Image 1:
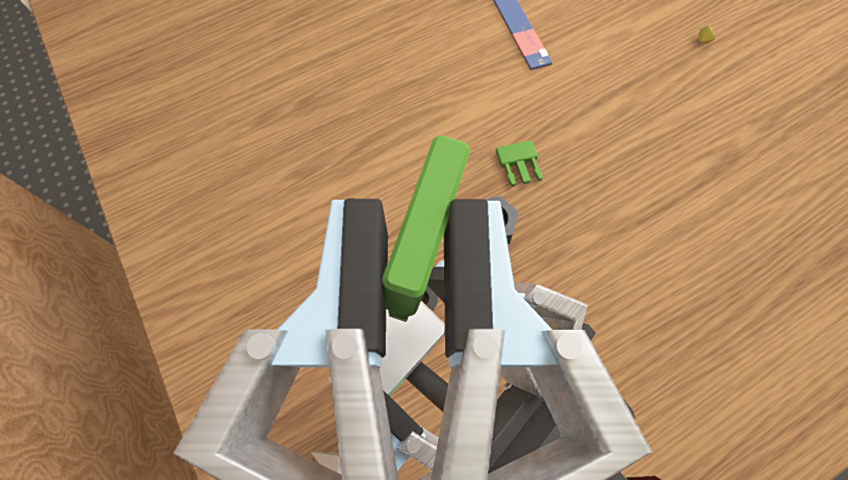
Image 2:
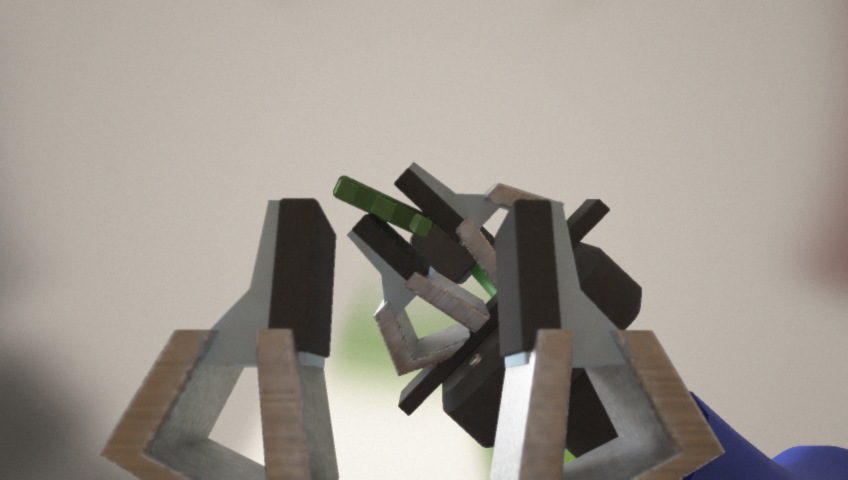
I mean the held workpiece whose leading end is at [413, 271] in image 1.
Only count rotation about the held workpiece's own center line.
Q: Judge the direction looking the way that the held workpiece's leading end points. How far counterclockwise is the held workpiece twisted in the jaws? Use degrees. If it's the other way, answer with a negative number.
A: -18
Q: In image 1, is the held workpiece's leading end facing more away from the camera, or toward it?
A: Away
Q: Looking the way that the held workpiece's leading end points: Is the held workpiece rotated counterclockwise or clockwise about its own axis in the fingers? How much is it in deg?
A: 18° clockwise
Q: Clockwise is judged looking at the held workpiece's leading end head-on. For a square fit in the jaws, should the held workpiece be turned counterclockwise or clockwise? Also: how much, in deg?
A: 18° clockwise
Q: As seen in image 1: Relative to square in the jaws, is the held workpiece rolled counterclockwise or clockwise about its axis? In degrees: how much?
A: 18° clockwise
